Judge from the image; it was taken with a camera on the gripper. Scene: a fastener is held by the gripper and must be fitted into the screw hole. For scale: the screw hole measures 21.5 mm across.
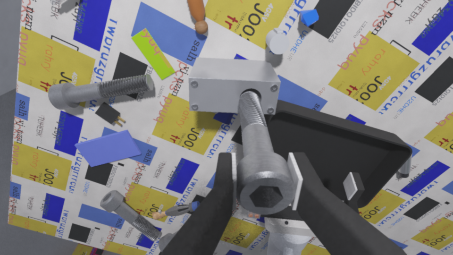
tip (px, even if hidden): (249, 100)
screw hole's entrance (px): (250, 98)
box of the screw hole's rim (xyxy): [239, 88, 261, 108]
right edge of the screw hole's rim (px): (261, 96)
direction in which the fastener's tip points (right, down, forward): [0.01, -0.51, 0.86]
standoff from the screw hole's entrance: 6.7 mm
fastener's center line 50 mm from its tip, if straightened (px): (254, 128)
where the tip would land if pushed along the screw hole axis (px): (248, 97)
